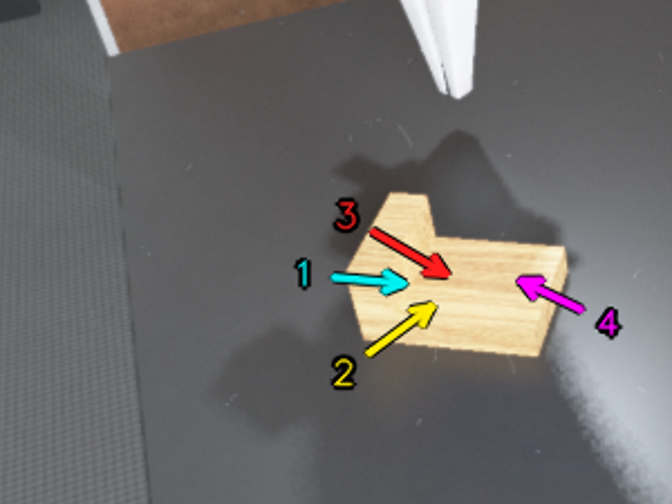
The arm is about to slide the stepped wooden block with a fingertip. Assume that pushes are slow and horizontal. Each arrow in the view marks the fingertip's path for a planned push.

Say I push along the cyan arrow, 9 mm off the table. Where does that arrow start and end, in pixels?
From [334, 277] to [403, 283]

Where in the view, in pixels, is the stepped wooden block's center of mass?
[446, 282]

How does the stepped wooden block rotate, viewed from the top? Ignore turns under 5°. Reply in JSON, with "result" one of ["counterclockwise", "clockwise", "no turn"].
{"result": "no turn"}
